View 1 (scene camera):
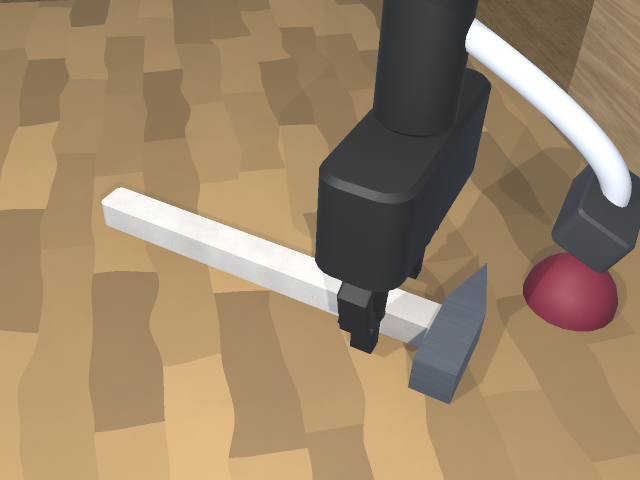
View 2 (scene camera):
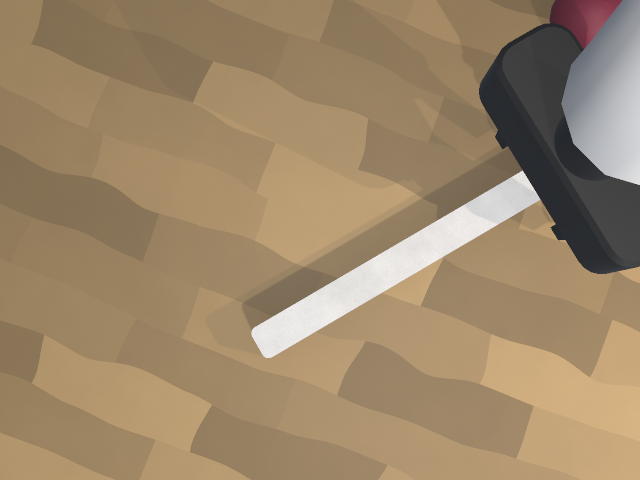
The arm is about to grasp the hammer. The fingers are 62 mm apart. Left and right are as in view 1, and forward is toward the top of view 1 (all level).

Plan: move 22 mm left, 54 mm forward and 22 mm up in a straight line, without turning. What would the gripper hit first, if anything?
Nothing
